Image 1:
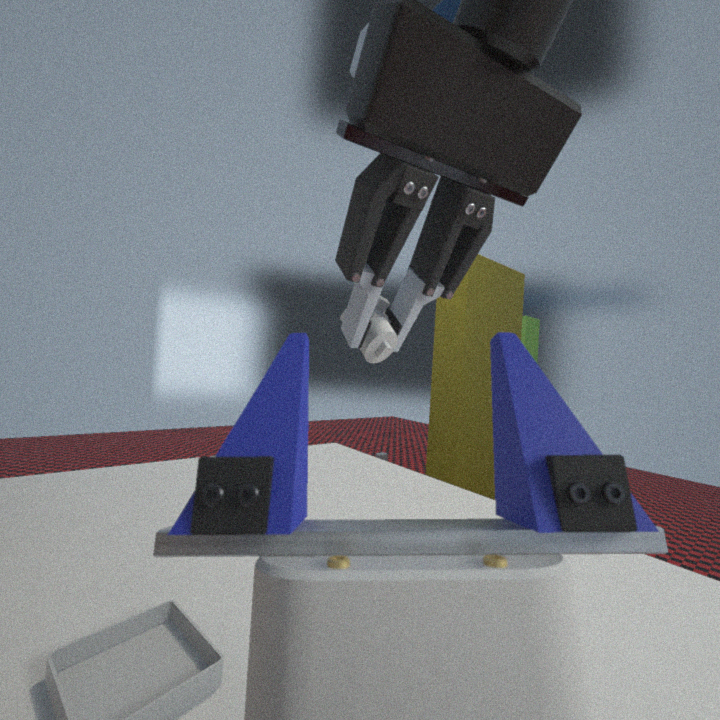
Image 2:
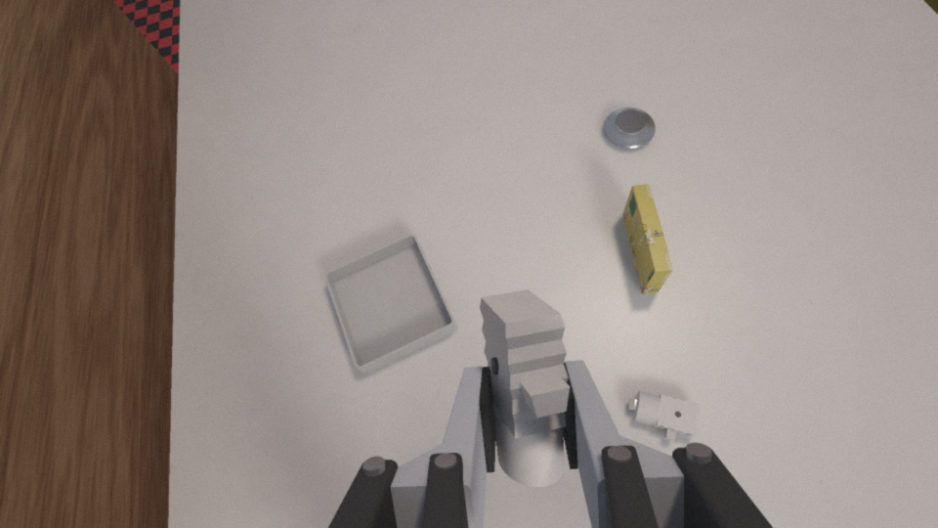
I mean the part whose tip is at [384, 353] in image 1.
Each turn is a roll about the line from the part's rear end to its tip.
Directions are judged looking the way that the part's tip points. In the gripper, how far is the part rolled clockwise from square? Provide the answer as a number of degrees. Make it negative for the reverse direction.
-17.7
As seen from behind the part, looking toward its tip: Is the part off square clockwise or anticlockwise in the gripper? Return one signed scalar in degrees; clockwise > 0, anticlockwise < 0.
-17.7
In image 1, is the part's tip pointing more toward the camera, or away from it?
toward
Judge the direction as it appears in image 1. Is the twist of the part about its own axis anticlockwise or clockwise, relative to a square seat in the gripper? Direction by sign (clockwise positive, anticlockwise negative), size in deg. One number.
17.7
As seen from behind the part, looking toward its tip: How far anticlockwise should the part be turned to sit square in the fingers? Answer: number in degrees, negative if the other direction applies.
-17.7
